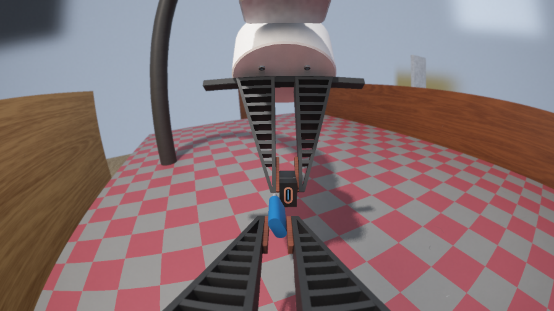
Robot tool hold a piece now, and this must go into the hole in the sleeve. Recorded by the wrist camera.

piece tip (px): (276, 198)
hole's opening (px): (288, 195)
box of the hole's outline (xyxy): [285, 188, 290, 201]
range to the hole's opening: 13.5 cm
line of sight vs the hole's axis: 26°
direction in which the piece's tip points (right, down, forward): [-0.01, -0.27, 0.96]
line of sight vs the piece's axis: 27°
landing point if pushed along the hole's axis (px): (277, 197)
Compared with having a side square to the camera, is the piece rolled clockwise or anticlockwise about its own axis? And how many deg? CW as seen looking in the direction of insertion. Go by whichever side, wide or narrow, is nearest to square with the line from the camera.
anticlockwise, 26°
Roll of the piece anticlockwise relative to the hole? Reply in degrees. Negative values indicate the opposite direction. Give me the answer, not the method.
+26
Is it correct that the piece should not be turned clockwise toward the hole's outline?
No
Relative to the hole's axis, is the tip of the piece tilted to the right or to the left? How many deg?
left, 1°
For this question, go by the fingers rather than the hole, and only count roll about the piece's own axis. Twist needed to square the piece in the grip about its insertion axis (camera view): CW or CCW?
CW
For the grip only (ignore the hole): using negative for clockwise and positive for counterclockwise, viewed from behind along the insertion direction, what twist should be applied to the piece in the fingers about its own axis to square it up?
-27°
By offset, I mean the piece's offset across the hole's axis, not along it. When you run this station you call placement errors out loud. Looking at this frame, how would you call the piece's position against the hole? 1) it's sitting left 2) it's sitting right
1
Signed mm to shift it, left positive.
-7.0 mm
